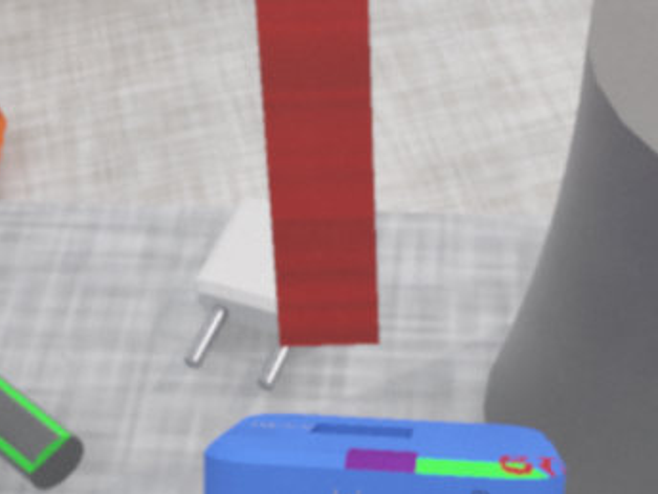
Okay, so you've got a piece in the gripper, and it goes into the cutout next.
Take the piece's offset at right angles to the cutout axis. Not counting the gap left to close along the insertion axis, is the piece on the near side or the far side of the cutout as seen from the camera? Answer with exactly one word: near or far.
near
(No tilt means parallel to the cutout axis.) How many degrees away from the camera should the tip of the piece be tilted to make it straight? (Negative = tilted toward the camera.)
-9°
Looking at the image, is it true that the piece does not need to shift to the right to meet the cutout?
No
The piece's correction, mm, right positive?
4 mm
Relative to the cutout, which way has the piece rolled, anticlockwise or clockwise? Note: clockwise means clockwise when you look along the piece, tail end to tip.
Anticlockwise
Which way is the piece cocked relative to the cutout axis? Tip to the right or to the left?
Right
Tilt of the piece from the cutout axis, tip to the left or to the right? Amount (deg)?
4 degrees right
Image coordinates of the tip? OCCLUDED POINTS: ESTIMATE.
[330, 340]
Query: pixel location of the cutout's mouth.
[362, 430]
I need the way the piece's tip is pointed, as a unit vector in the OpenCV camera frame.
[0.03, 0.93, 0.36]
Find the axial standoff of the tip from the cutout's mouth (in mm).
12
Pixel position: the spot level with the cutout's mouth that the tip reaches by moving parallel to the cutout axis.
[327, 443]
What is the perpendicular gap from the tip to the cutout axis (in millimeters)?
10
